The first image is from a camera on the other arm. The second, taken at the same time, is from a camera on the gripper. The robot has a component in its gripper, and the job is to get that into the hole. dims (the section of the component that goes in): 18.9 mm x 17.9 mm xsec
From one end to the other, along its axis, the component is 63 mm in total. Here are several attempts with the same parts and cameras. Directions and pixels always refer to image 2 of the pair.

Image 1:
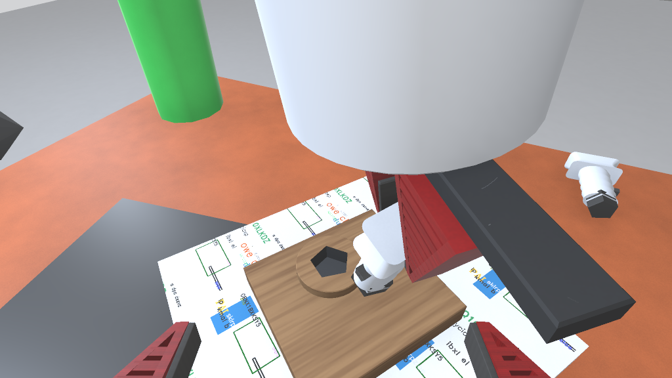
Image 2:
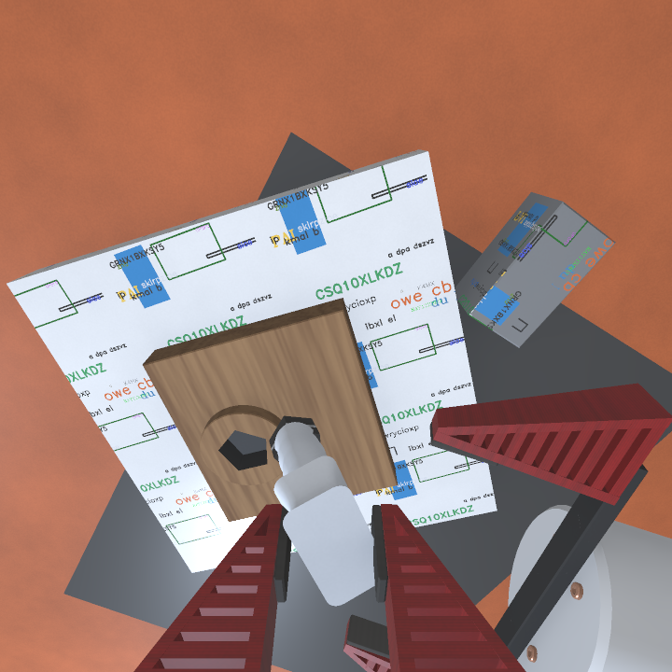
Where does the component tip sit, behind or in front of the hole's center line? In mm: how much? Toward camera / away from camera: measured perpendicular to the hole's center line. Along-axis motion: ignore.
20.3 mm in front
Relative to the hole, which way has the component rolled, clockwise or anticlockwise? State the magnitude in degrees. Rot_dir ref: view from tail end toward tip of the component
4.3 degrees anticlockwise
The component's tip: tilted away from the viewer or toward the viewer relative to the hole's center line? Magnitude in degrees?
11.6 degrees away
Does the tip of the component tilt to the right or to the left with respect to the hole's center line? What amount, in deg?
14.6 degrees left
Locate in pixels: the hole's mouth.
[245, 451]
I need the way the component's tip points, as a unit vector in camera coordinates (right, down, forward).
[-0.29, -0.28, 0.92]

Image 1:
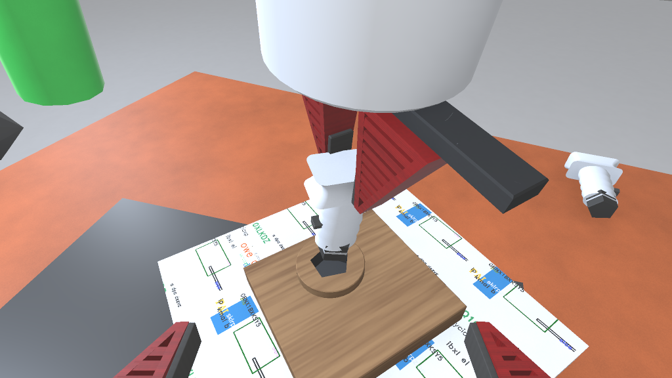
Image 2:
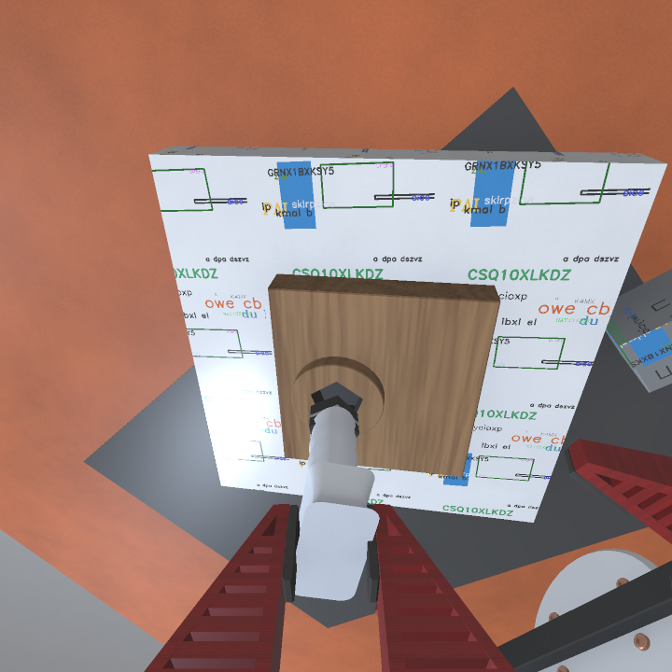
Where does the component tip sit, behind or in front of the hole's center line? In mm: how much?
2.2 mm in front
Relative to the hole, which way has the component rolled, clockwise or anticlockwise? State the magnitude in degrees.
10.8 degrees clockwise
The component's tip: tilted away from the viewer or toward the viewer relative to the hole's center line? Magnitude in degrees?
7.1 degrees away
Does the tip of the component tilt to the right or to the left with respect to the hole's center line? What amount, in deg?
7.1 degrees left
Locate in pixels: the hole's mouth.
[336, 403]
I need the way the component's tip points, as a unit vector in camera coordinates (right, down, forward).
[0.00, -0.44, 0.90]

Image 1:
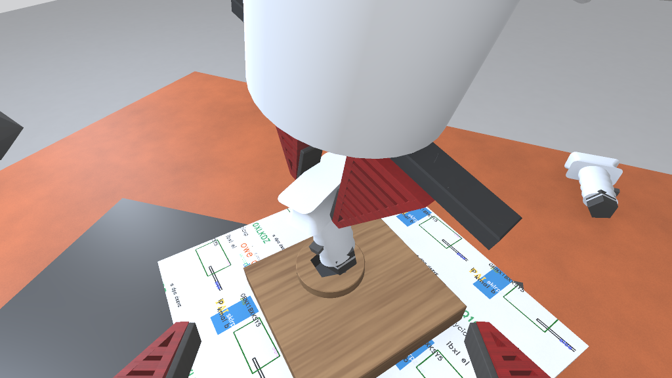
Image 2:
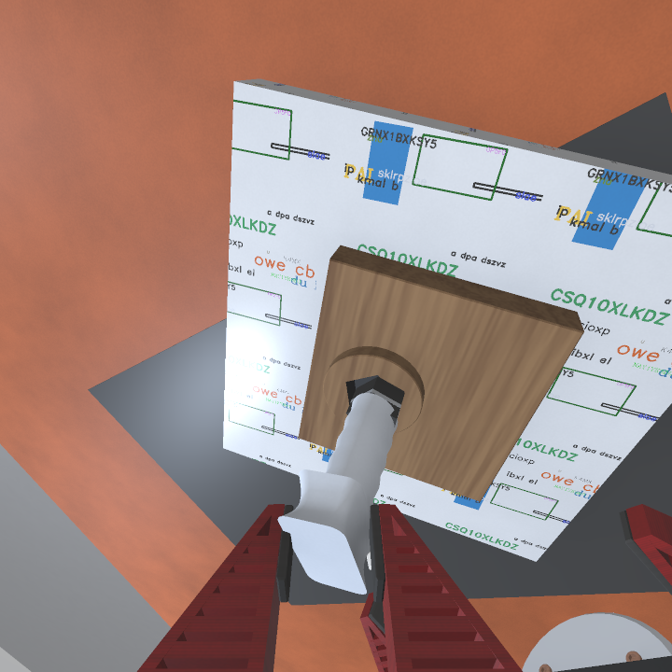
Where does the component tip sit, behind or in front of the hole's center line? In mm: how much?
4.5 mm in front
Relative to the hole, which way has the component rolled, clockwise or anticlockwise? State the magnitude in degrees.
20.6 degrees anticlockwise
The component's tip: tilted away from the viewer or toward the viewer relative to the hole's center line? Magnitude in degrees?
8.4 degrees toward
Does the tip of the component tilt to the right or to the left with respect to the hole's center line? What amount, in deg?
1.6 degrees right
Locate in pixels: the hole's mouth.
[371, 397]
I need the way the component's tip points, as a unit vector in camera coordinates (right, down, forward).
[0.33, -0.62, 0.71]
